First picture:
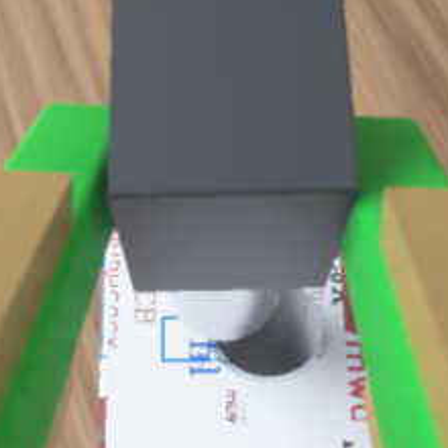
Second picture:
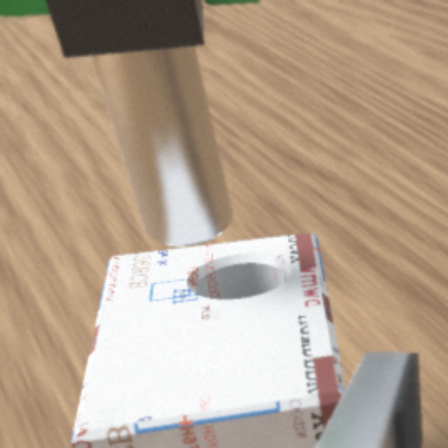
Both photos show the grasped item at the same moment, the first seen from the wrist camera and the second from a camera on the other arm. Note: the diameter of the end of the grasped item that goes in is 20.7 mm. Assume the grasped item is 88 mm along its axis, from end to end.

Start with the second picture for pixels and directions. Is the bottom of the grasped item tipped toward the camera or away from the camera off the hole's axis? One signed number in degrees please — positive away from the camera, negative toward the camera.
9
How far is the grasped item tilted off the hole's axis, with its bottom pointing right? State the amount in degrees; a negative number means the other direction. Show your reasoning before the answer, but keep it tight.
Bottom at (190, 224)
50 mm back along its center line: (135, 17)
If it were straight, that would be at (140, 5)
The difference has a component of 6.9 px left
At about 5.06 px/mm, that's 6.9 / 5.06 = 1.4 mm
Its top leans asin(1.4 / 50) = 2° that way, so its bottom points right
Final answer: 2
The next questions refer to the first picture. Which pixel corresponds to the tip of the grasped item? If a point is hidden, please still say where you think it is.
(224, 287)
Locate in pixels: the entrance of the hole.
(269, 322)
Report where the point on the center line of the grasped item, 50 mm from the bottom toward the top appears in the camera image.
(227, 197)
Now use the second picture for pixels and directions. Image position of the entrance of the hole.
(239, 275)
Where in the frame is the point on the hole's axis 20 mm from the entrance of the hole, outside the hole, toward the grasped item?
(224, 199)
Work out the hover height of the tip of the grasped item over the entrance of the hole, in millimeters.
14.0 mm
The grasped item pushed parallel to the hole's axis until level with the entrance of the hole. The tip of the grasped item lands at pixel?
(201, 277)
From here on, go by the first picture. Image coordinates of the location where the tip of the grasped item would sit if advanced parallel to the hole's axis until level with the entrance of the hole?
(222, 316)
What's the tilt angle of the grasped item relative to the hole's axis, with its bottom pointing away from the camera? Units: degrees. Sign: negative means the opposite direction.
9
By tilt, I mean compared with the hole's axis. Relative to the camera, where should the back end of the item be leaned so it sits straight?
Away from the camera
